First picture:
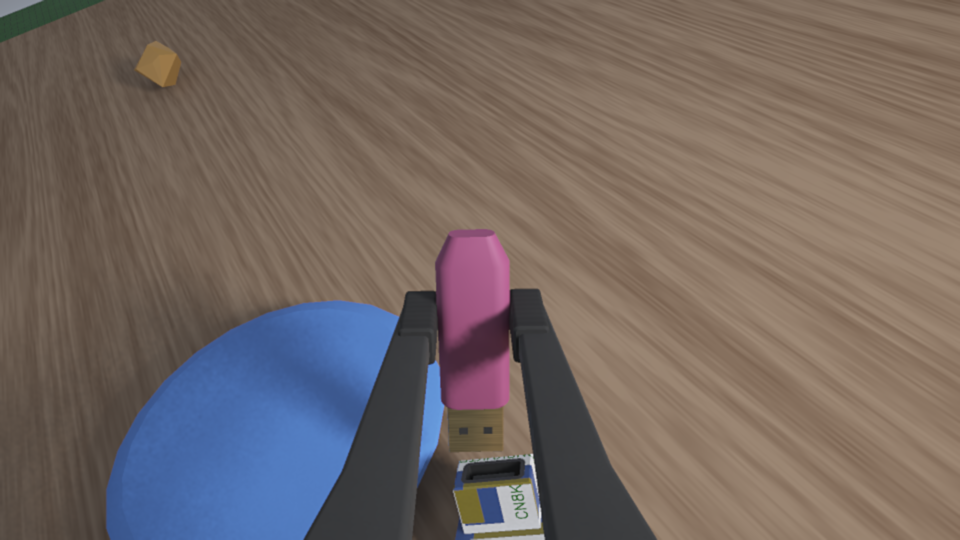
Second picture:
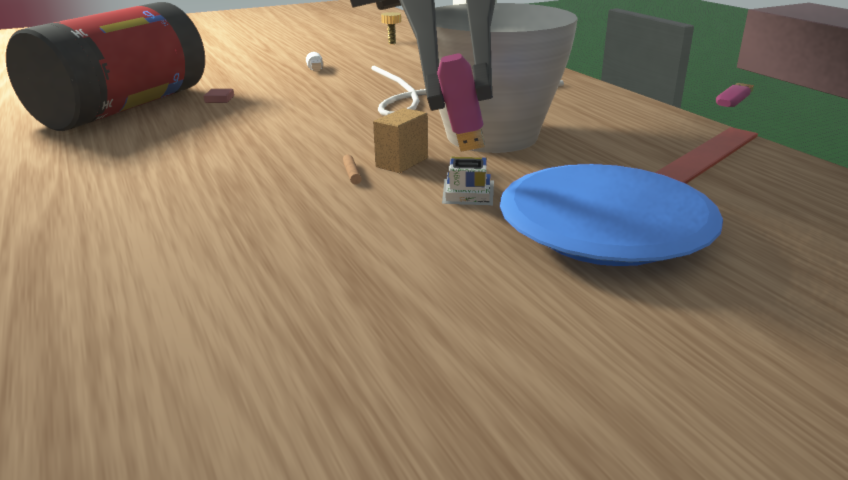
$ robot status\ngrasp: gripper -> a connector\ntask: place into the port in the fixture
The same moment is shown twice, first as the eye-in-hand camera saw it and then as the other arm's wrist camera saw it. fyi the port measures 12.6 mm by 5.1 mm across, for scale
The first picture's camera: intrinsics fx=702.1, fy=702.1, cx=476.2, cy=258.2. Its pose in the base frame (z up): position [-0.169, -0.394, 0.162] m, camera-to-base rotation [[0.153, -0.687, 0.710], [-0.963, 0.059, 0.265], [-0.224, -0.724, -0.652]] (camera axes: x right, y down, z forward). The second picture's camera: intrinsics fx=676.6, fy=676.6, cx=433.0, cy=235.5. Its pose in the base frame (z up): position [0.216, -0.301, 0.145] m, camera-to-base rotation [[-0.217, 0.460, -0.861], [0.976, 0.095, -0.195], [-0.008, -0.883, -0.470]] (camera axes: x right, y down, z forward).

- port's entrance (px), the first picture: (493,470)
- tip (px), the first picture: (476,446)
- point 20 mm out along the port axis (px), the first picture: (476,397)
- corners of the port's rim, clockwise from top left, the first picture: (468,465), (520,461), (519,475), (465,480)
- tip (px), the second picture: (472,146)
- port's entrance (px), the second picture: (468,163)
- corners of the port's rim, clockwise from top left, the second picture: (455,159), (481,160), (480,167), (454,166)
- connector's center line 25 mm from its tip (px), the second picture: (462,105)
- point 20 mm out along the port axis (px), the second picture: (468,131)
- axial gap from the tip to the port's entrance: 9 mm
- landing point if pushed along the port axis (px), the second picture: (472,160)
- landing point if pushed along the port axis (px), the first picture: (483,477)

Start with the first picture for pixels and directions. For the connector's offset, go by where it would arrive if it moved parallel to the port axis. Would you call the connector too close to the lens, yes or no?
Yes

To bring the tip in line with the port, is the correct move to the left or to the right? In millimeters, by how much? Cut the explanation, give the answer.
2 mm right

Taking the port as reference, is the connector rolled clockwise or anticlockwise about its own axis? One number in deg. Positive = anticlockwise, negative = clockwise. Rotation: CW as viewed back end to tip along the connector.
+7

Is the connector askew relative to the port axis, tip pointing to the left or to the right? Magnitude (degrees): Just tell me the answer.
10° left

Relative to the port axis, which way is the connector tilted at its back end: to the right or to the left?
right

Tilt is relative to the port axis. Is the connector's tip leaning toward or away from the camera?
It's leaning away from the camera.

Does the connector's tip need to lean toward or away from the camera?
It needs to lean toward the camera.
